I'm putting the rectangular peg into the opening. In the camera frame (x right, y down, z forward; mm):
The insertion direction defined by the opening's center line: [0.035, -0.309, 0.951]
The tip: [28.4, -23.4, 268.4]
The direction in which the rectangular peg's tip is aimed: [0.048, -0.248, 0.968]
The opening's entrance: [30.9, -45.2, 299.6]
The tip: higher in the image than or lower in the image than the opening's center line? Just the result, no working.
Lower
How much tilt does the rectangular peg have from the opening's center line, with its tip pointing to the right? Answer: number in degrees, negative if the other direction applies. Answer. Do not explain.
1
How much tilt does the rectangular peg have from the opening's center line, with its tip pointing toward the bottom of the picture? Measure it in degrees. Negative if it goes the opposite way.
4
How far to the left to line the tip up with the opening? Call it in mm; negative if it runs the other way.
-1.2
